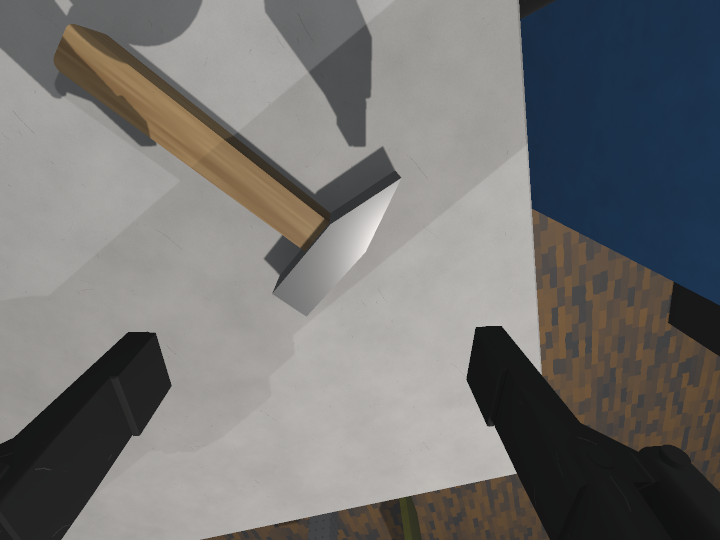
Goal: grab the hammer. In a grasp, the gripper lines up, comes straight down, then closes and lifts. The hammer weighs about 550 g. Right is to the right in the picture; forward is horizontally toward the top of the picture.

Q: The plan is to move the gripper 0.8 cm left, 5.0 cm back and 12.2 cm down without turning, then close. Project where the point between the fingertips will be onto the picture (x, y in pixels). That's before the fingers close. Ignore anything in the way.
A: [324, 303]

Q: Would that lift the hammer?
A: No.

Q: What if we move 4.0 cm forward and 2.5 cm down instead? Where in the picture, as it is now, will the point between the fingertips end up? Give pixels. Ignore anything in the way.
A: [319, 220]

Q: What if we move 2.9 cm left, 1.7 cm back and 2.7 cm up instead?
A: [213, 468]
